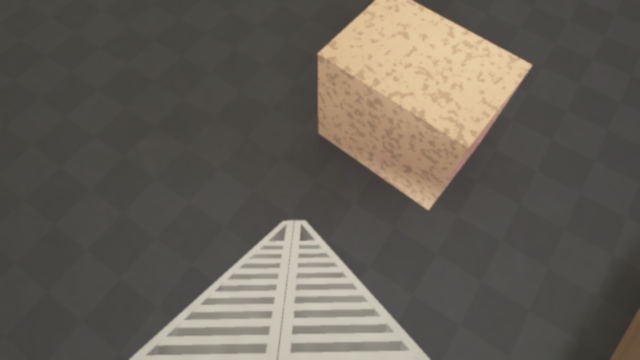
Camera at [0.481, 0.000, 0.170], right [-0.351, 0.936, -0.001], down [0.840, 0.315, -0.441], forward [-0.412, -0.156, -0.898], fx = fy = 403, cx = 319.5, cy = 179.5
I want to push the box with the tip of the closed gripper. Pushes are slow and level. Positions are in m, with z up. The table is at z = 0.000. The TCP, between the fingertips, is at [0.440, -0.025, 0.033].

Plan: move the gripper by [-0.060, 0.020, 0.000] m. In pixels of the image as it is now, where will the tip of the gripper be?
[395, 115]

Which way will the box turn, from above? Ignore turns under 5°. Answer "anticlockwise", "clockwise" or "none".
none

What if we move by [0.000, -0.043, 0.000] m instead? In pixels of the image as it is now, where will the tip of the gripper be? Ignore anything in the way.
[188, 192]
